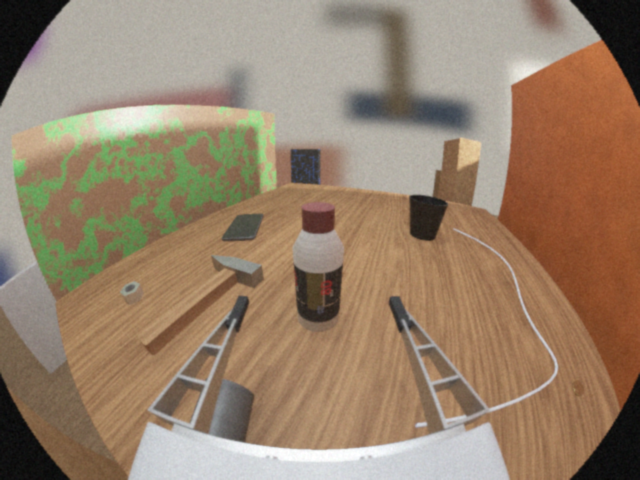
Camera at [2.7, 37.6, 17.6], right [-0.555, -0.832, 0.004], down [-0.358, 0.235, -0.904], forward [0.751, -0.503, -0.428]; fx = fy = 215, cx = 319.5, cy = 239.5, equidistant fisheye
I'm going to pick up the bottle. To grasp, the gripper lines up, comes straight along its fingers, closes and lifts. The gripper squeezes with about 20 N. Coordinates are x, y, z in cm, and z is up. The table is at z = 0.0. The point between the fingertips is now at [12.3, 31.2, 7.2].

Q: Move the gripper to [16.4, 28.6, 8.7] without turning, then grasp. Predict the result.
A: It's held firmly, and lifts cleanly.

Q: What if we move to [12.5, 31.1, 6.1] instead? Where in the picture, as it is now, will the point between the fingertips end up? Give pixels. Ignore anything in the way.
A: [319, 310]

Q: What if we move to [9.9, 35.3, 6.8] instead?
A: [283, 353]

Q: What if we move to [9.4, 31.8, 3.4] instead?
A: [334, 362]

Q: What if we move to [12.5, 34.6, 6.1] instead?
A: [277, 329]
